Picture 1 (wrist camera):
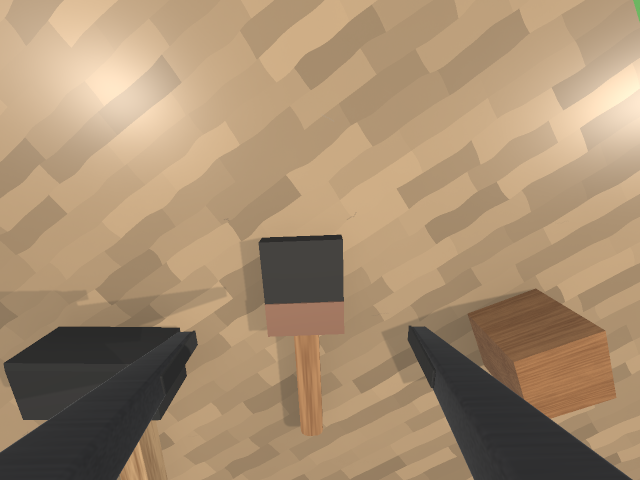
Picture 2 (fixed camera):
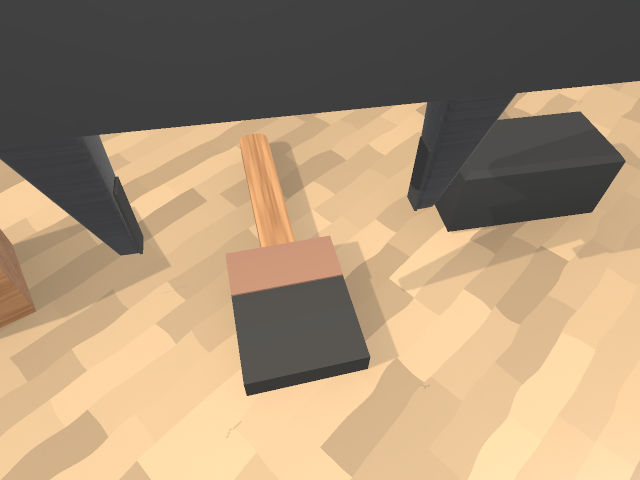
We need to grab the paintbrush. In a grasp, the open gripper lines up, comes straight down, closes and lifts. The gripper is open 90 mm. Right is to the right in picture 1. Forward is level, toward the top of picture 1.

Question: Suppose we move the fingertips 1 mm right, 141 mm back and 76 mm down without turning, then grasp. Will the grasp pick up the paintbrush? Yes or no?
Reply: Yes
